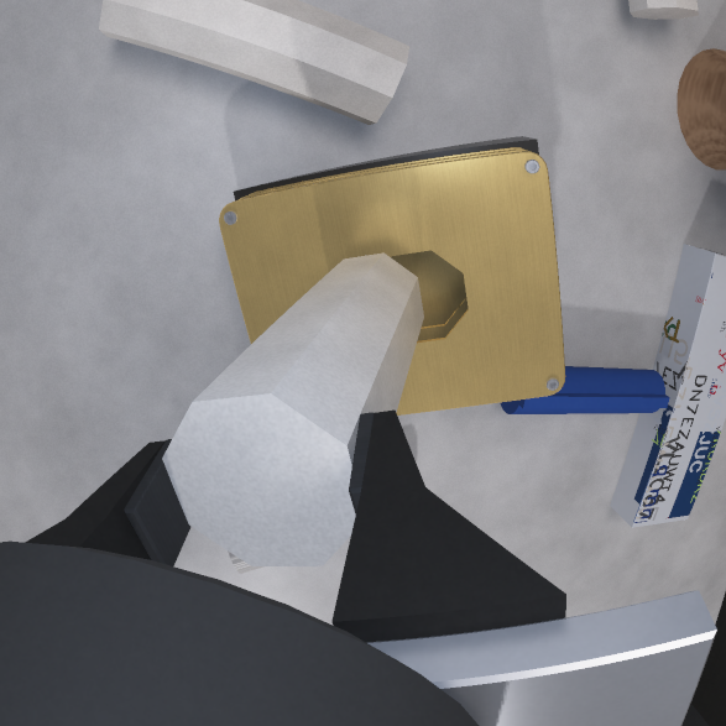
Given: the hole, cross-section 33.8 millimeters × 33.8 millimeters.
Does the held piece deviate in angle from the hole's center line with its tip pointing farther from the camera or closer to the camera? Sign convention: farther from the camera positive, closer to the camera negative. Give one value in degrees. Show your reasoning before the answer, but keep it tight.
Tip at [372, 303]
50 mm back along its center line: [339, 355]
If it were straight, that would be at [352, 364]
The difference has a component of 5.5 px closer to the camera
At about 3.5 px/mm, that's 5.5 / 3.5 = 1.6 mm
Its back end leans asin(1.6 / 50) = 2° that way, so its tip points farther from the camera
Answer: +2
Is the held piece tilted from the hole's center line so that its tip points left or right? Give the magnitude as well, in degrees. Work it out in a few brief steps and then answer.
Tip at [372, 303]
50 mm back along its center line: [339, 355]
If it were straight, that would be at [352, 364]
The difference has a component of 13.7 px left
At about 3.86 px/mm, that's 13.7 / 3.86 = 3.5 mm
Its back end leans asin(3.5 / 50) = 4° that way, so its tip points right
Answer: right, 4°
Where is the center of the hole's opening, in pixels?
[419, 298]
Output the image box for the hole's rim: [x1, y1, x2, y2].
[370, 251, 467, 343]
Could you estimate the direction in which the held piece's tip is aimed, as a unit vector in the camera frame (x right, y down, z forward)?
[0.10, -0.38, 0.92]
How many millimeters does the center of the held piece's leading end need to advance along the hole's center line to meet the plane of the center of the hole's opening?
12.6 mm
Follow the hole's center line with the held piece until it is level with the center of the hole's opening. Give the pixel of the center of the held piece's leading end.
[376, 292]
